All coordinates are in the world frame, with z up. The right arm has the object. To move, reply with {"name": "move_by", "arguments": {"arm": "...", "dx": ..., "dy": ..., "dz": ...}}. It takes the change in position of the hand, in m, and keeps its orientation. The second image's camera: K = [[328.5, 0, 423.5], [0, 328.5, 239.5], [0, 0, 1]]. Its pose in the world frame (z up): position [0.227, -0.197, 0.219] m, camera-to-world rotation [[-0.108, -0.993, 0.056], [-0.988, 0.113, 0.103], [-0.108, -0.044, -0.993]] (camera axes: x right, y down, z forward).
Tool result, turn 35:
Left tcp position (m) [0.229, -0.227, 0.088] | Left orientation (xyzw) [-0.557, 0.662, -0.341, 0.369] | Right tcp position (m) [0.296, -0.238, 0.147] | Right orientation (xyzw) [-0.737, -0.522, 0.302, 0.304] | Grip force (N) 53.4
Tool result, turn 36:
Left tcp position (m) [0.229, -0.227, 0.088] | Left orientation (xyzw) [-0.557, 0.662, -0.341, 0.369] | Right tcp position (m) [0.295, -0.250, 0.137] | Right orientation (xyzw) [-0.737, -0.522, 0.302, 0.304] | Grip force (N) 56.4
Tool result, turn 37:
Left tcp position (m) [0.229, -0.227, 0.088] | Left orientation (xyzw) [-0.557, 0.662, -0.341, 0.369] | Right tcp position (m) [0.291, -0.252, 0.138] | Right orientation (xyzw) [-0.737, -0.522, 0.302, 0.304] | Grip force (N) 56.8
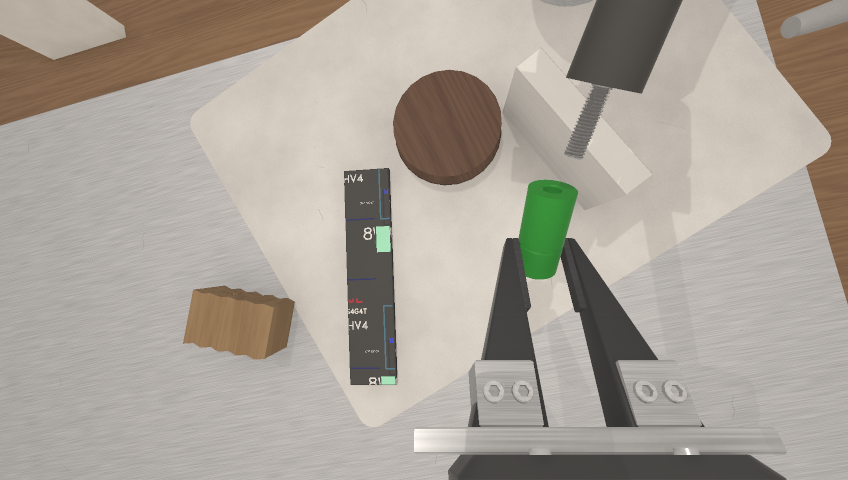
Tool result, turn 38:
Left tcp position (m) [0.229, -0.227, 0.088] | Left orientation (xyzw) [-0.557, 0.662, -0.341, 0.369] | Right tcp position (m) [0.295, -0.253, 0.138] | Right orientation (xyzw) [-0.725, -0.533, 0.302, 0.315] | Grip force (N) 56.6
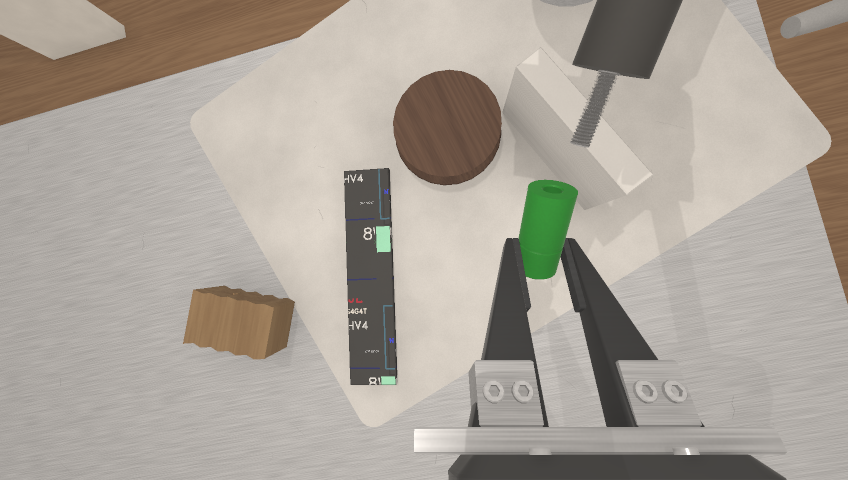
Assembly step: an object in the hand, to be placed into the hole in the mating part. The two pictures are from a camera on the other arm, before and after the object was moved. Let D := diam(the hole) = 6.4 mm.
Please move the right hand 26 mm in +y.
{"name": "move_by", "arguments": {"arm": "right", "dx": 0.000, "dy": 0.026, "dz": 0.000}}
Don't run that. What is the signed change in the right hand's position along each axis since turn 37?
[0.004, -0.001, 0.000]
